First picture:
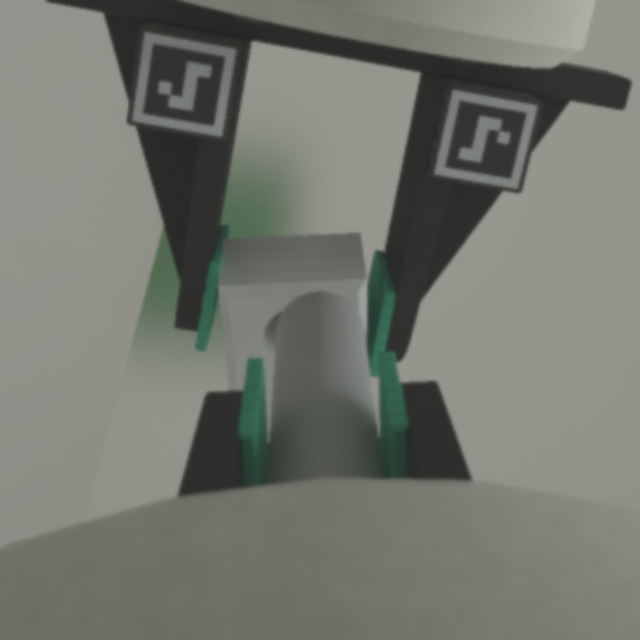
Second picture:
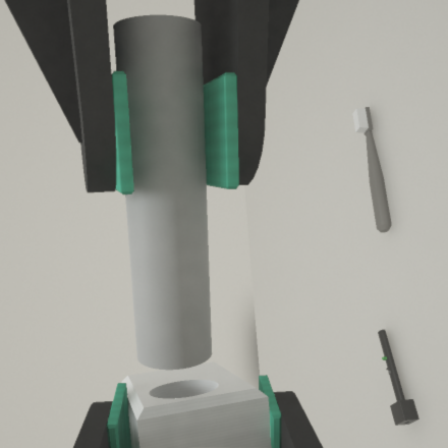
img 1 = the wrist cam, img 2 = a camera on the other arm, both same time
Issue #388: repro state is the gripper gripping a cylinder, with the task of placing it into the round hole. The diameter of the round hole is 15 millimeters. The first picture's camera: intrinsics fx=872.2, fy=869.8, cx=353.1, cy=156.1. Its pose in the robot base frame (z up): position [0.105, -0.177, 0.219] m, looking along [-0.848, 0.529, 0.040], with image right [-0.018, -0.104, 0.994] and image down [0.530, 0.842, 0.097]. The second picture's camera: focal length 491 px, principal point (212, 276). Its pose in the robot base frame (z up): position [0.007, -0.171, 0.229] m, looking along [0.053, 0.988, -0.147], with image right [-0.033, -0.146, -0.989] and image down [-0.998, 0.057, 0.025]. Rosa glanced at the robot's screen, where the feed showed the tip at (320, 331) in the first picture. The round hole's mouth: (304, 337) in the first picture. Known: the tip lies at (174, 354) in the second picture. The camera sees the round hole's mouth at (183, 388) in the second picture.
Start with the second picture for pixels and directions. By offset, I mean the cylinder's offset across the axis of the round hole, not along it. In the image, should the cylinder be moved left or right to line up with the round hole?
Right
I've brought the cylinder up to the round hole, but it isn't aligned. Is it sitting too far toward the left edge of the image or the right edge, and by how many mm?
The left edge, 1.1 mm
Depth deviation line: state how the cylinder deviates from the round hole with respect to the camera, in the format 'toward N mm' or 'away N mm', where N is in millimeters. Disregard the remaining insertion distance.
toward 9.4 mm
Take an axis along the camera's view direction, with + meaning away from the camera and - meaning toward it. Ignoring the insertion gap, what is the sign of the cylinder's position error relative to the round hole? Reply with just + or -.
-
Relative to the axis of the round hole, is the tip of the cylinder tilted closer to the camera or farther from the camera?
Farther
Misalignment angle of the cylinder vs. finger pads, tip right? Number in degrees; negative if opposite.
0
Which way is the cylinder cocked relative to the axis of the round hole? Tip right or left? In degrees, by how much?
Left, 3°
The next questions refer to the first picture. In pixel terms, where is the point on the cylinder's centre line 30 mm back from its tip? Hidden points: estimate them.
(323, 434)
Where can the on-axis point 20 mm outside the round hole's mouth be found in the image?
(307, 419)
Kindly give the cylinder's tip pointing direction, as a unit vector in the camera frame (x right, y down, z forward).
[-0.05, -0.27, 0.96]
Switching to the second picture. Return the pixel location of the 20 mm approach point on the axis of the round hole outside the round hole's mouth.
(174, 295)
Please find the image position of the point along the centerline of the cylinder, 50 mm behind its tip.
(160, 80)
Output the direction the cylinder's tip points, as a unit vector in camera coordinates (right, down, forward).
[0.03, 0.97, 0.24]
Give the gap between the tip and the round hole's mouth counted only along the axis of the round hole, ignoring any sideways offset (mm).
9.2 mm
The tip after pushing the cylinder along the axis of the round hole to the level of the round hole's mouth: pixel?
(179, 400)
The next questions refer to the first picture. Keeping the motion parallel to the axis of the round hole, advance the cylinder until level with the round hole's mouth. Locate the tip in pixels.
(318, 297)
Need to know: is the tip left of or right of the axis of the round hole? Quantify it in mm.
Right, 2.7 mm
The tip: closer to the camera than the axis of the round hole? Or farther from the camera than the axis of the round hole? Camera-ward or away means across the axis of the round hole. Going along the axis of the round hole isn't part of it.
Closer
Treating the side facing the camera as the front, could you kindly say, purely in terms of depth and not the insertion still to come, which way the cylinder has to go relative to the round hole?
Toward the back
